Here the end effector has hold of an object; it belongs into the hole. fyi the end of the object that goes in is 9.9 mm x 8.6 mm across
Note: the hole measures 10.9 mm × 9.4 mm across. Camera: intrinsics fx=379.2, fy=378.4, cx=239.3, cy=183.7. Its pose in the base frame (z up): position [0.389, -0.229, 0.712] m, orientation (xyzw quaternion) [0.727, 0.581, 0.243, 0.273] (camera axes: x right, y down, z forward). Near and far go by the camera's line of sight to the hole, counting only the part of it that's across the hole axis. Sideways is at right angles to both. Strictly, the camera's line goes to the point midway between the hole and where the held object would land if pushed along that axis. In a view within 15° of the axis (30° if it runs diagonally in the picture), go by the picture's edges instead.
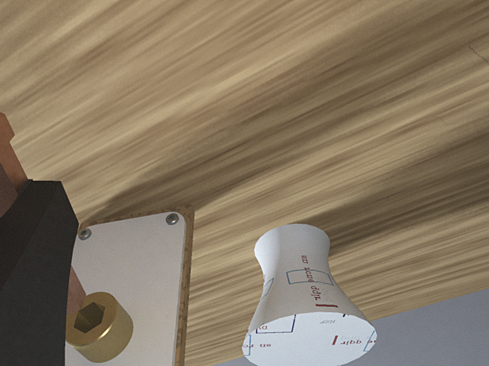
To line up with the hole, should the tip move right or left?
right

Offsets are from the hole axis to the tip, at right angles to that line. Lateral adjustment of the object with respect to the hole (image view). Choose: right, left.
Right

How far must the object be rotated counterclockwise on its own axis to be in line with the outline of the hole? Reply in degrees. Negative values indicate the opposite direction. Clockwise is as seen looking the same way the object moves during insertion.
2

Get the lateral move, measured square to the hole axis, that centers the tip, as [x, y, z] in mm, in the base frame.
[0.0, 0.7, -0.8]

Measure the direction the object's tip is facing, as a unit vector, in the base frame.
[0.98, -0.21, 0.01]

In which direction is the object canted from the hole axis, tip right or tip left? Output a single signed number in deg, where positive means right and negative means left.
-8

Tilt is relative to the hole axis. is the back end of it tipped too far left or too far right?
right

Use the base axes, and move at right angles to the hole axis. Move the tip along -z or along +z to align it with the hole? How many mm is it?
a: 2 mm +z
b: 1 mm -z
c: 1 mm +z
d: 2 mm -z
b
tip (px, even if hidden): (69, 302)
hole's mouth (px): (89, 317)
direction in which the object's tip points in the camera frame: [0.00, 0.74, 0.68]
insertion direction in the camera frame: [0.21, 0.71, 0.67]
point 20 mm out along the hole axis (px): (56, 283)
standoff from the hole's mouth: 11 mm
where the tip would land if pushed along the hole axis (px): (86, 319)
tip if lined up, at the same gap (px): (72, 300)
